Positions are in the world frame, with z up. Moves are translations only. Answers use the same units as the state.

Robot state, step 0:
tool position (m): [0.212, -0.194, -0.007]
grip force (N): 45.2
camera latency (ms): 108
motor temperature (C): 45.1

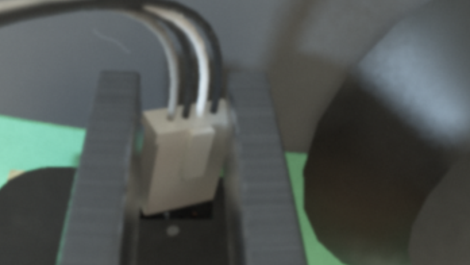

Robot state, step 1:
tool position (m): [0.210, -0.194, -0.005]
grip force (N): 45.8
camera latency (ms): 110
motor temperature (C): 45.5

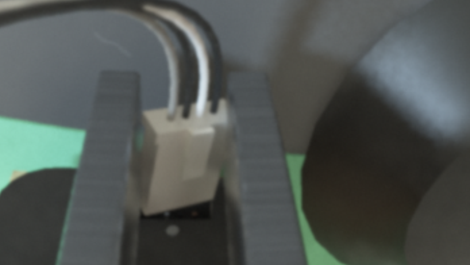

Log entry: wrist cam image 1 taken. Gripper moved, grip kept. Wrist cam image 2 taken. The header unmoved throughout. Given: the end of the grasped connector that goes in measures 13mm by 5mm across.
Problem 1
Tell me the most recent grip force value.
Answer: 45.8 N

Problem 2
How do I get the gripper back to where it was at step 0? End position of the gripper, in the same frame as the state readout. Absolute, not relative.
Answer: [0.212, -0.194, -0.007]
